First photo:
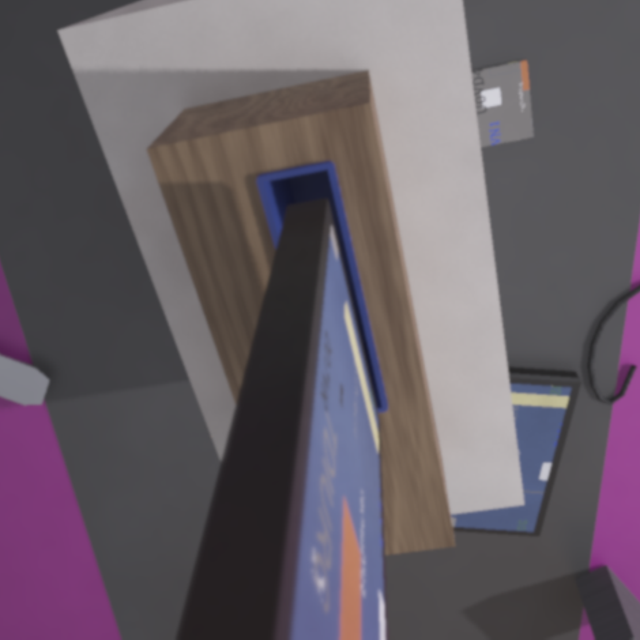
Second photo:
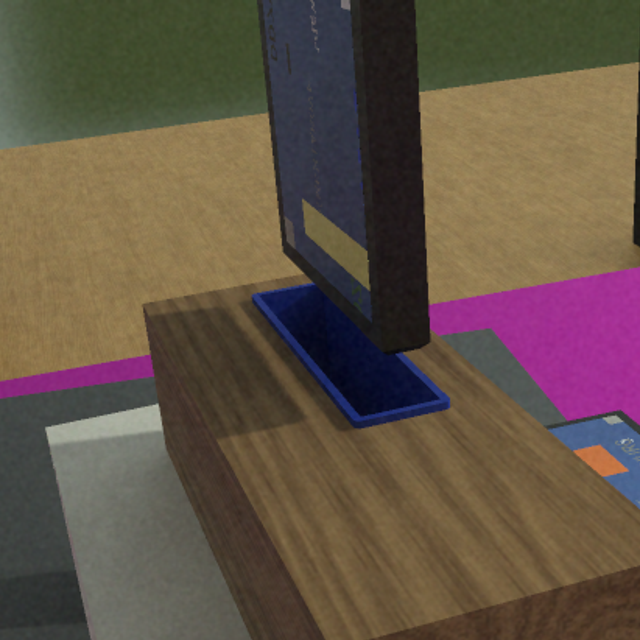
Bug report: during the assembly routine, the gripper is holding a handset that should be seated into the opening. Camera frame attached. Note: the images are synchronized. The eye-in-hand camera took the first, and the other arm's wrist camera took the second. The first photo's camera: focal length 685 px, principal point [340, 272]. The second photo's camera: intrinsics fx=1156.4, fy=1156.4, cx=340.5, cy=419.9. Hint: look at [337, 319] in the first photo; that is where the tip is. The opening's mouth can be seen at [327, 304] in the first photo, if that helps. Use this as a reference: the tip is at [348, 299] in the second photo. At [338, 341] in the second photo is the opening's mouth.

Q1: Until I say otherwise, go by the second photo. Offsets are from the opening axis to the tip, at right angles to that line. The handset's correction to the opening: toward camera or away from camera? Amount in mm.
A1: Toward camera, 0.8 mm.
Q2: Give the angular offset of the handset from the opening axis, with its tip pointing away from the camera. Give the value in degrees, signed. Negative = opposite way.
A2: 0
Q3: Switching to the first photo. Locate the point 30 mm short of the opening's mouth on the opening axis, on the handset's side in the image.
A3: [321, 380]
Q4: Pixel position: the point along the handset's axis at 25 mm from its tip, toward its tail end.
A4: [333, 387]
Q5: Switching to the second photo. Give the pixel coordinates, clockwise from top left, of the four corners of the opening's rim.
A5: [258, 295], [322, 283], [441, 399], [360, 416]
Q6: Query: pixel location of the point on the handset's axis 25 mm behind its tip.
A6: [338, 166]
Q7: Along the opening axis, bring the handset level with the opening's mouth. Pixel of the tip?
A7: [352, 338]
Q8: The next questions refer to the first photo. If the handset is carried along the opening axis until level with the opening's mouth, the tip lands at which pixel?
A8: [338, 302]
